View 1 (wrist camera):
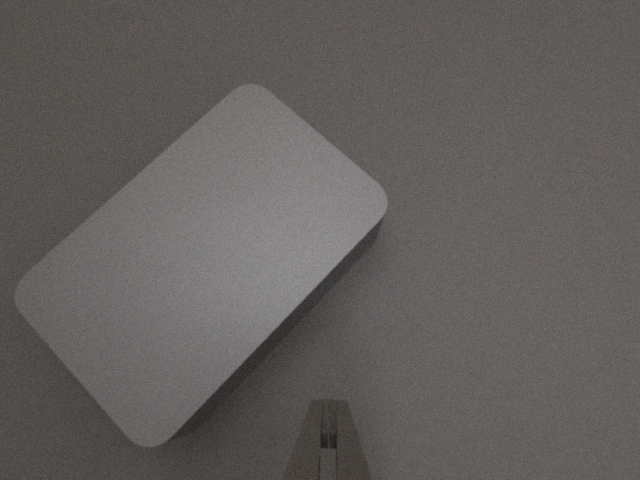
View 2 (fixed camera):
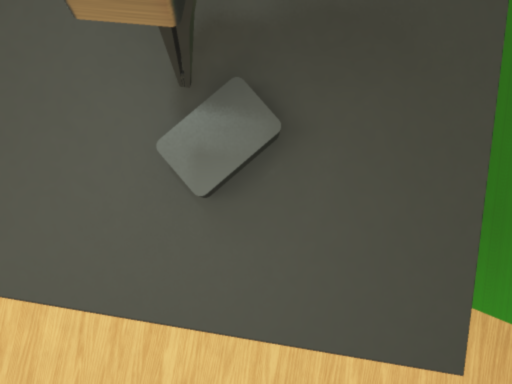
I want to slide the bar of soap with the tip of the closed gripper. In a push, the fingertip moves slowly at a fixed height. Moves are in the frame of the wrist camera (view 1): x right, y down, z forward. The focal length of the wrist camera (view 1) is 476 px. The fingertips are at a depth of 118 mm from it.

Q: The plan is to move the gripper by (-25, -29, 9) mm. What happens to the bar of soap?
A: It slides along with almost no turn.

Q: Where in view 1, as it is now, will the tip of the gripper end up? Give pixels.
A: (235, 283)

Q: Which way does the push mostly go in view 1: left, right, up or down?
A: up

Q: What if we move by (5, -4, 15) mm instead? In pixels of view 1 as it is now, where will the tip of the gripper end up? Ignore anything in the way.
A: (347, 372)

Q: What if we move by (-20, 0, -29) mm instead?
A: (222, 461)
